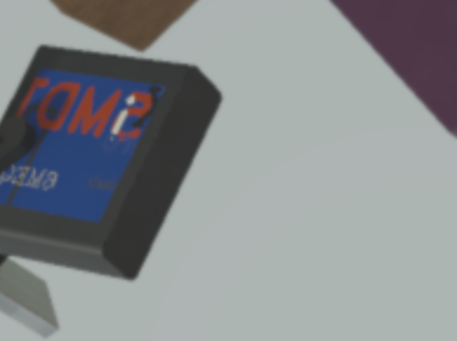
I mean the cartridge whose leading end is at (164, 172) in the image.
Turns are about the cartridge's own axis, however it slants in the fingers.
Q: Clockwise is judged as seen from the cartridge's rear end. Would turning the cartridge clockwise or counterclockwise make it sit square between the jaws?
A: Clockwise
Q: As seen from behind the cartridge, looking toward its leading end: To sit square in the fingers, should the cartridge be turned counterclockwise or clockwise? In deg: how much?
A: Clockwise, 5°
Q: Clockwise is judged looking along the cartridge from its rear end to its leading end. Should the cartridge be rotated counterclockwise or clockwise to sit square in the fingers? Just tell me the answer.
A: Clockwise
